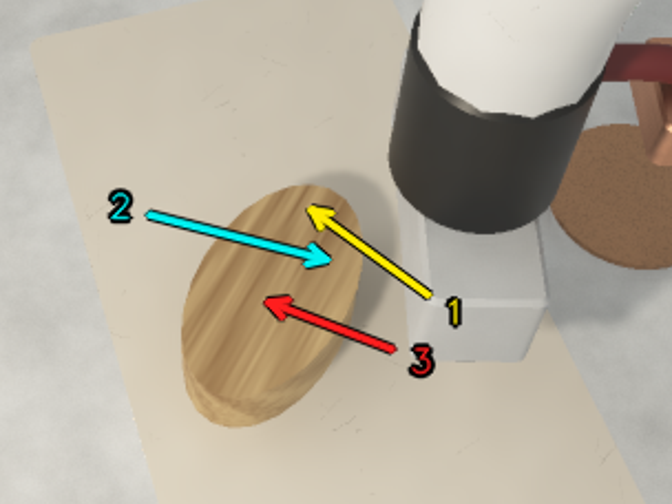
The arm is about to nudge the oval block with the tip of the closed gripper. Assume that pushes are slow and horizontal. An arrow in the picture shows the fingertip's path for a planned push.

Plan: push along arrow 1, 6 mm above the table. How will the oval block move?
It slides, and turns counterclockwise by about 30° (seen from above).
